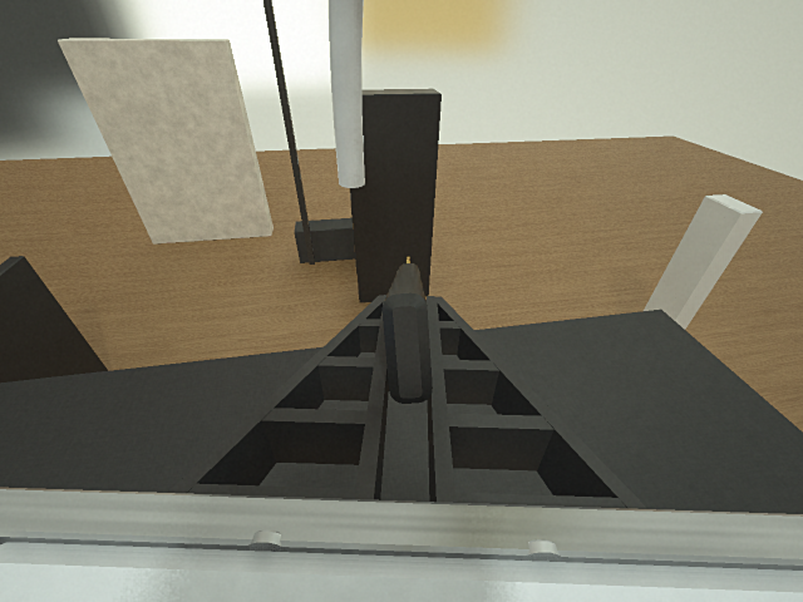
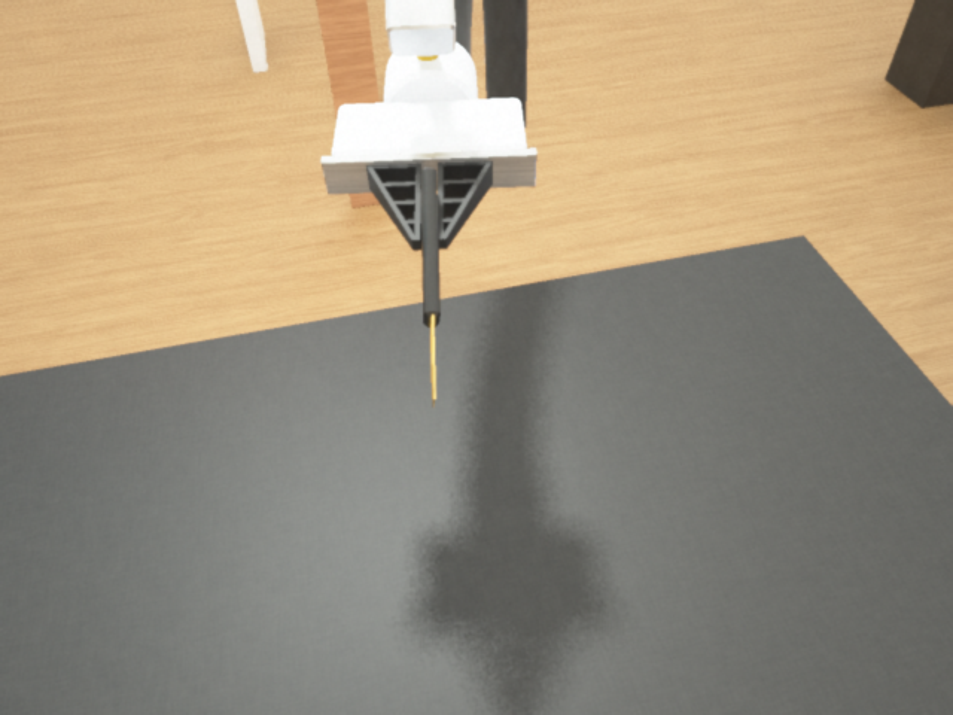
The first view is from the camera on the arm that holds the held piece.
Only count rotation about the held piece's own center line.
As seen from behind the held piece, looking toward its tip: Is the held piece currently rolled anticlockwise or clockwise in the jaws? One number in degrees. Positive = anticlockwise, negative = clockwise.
6

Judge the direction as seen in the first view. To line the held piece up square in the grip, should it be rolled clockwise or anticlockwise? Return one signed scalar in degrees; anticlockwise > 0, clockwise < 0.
-6
